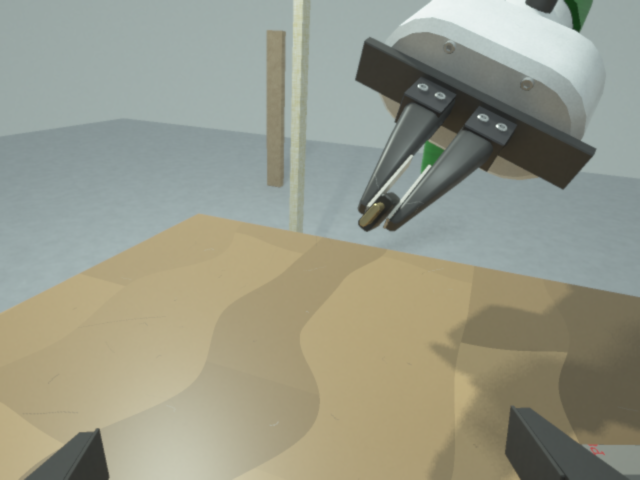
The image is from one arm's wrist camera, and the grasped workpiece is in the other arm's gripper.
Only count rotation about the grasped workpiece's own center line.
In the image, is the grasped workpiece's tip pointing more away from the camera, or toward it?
Toward
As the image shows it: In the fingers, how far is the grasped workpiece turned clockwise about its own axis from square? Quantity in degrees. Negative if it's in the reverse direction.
12
